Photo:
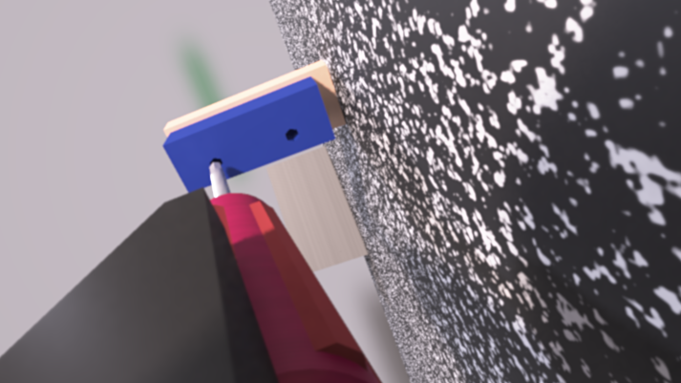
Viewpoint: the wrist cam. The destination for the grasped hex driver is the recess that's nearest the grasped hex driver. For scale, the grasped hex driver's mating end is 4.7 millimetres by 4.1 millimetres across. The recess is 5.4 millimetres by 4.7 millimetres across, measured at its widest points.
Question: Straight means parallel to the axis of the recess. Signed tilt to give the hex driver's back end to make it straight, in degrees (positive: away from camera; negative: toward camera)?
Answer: +14°

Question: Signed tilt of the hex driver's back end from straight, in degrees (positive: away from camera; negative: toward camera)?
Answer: -14°

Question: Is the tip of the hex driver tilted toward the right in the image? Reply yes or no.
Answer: no

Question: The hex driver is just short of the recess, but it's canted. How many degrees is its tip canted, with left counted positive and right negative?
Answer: +6°

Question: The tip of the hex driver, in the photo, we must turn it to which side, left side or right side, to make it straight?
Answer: right
